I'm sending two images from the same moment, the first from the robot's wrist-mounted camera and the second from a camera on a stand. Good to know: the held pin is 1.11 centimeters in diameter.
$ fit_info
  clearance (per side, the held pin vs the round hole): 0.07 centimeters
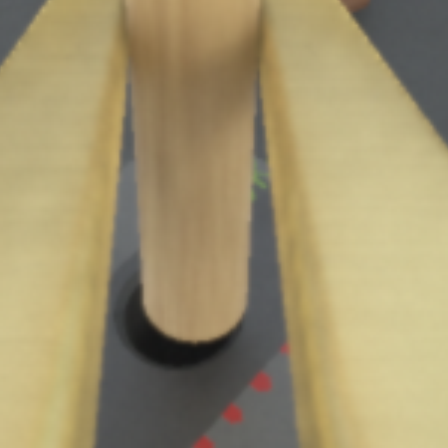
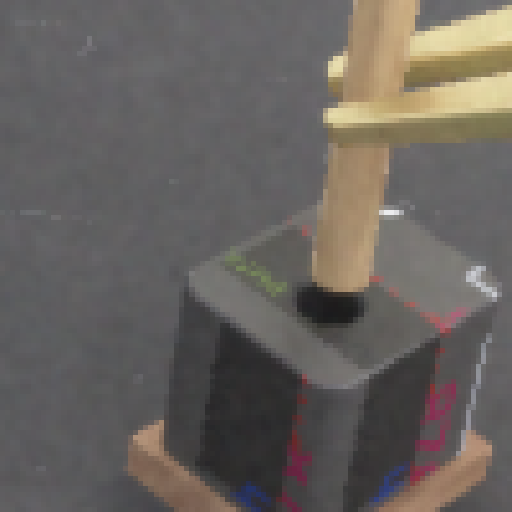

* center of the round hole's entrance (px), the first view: (179,310)
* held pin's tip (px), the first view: (195,295)
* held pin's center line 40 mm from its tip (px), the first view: (192,29)
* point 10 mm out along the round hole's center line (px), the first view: (173,259)
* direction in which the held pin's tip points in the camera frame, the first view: [0.01, 0.73, 0.69]
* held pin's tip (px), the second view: (339,274)
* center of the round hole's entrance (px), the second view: (328,301)
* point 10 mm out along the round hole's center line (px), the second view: (336,259)
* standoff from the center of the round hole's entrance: 5.1 mm
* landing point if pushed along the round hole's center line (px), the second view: (335,295)
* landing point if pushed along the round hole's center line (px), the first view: (197,321)
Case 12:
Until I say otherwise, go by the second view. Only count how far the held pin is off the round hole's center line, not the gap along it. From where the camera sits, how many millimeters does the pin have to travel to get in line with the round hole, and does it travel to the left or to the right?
1.2 mm, to the left
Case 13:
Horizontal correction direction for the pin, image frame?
left
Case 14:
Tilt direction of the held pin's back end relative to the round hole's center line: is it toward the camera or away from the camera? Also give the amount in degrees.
away, 3 deg
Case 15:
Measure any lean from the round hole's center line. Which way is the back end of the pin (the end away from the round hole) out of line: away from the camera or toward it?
Away from the camera
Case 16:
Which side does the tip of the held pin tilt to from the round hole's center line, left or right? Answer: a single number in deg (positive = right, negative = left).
1
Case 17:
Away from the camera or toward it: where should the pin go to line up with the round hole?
Toward it
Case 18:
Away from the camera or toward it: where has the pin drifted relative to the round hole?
Away from it
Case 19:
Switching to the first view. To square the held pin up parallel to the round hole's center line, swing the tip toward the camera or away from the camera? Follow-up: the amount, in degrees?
0 deg
